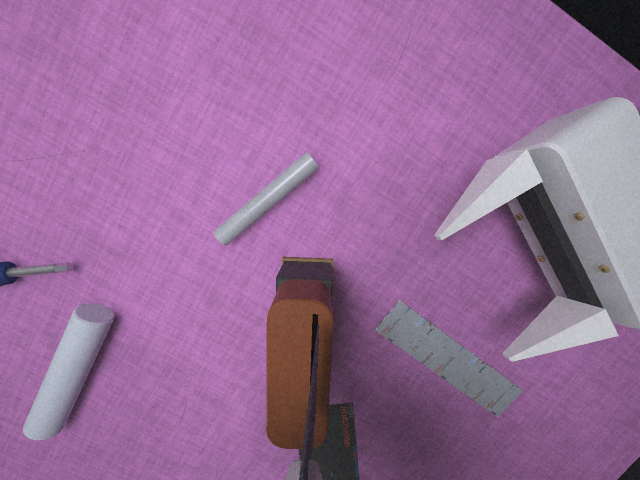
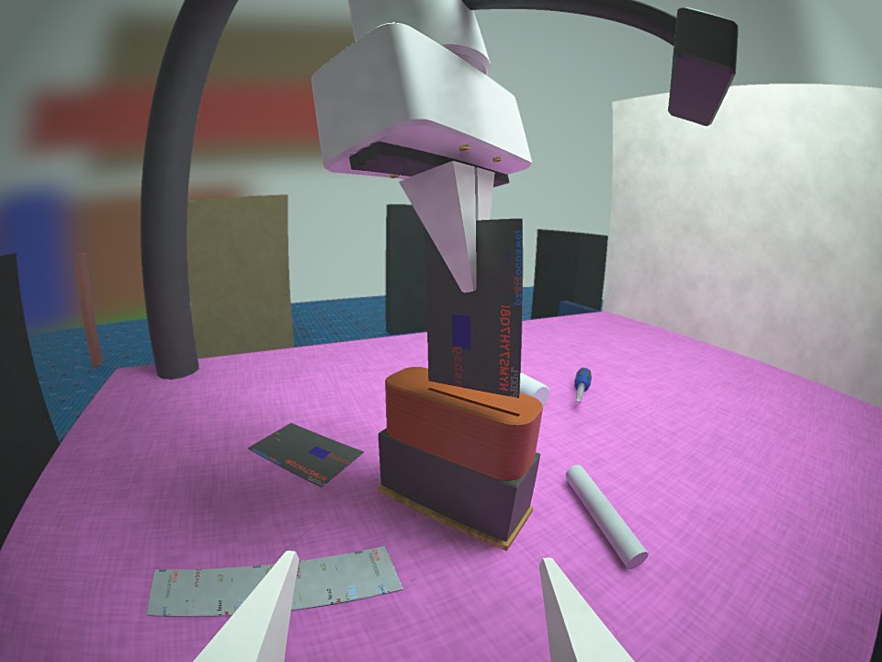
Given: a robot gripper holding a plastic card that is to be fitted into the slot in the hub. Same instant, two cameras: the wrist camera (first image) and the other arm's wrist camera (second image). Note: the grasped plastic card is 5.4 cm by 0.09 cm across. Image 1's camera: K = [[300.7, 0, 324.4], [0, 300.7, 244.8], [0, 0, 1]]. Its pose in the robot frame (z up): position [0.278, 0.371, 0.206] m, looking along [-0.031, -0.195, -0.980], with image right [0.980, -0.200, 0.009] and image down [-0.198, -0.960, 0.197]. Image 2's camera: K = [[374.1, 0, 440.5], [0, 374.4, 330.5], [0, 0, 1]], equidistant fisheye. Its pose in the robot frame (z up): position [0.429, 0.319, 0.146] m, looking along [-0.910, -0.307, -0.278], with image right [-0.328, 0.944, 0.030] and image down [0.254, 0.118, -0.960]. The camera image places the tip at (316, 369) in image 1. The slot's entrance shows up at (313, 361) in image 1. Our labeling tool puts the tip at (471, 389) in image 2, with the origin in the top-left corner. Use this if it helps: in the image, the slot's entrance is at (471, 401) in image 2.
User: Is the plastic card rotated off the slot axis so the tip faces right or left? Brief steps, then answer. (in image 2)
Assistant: Tip at (471, 389)
50 mm back along its center line: (471, 293)
If it were straight, that would be at (476, 294)
The difference has a component of 5.6 px left
At about 2.04 px/mm, that's 5.6 / 2.04 = 2.7 mm
Its rear end leans asin(2.7 / 50) = 3° that way, so its tip points right
Final answer: right
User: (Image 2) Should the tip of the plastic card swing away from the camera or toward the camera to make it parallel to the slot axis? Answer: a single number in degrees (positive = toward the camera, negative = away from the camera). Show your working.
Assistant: If it were straight, the plastic card would be seen about 65° from end-on
It's seen about 70° from end-on
Its rear end leans 70 - 65 = 5° away from the camera, so its tip points toward the camera
Final answer: -5
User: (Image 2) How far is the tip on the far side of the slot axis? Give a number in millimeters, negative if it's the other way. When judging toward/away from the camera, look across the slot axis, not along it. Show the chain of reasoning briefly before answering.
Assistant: Image 2: tip at (471, 389), slot at (471, 401)
Image 1: tip at (316, 369), slot at (313, 361)
Let g be the gap along the axis, d the offset away from image 2's camera, and s the offset to the right in image 2
s ≈ -0.4 mm
In image 2 it looks 6.4 mm out along the axis: 0.89 g + 0.45 d = 6.4
In image 1 it looks 1.9 mm across the axis (right is positive): -0.89 d - 0.46 s = 1.9
Solving: g = 8.2 mm, d = -1.9 mm
Final answer: -1.9
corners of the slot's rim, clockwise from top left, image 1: (312, 314), (318, 314), (314, 405), (309, 405)
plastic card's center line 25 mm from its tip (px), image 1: (313, 407)
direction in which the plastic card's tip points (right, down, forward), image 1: [0.04, -0.28, 0.96]
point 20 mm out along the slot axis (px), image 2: (473, 367)
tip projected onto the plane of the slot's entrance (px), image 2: (470, 403)
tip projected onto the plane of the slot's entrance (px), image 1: (317, 360)
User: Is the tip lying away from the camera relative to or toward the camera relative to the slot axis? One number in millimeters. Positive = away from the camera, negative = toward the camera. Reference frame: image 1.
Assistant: -0.5
